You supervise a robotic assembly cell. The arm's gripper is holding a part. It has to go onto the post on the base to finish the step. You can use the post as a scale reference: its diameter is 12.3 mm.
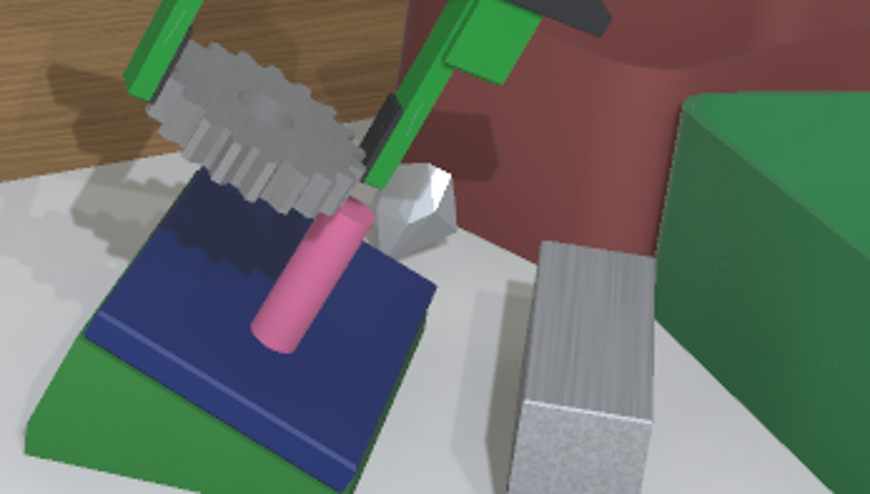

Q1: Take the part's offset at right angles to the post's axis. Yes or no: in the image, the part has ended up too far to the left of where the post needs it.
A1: Yes
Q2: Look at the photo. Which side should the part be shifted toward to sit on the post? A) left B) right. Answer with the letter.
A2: B
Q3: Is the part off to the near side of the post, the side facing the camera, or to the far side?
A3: near
